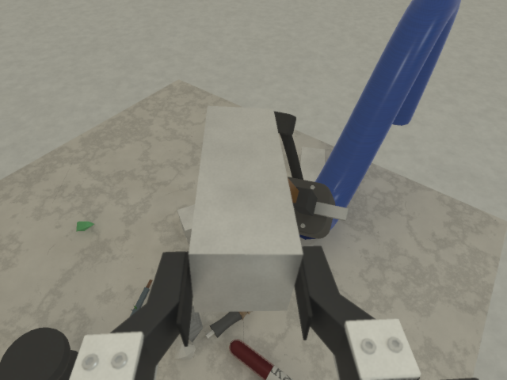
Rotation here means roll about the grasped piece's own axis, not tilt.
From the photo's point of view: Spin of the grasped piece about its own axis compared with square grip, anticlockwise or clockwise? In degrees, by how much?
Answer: 4° clockwise

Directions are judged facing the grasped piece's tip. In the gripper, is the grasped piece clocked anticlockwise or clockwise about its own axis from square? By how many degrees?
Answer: 4° anticlockwise

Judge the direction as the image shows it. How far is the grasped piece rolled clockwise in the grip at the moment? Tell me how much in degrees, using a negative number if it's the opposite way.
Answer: 4

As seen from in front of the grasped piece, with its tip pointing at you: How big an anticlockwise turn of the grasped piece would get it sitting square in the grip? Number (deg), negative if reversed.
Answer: -4
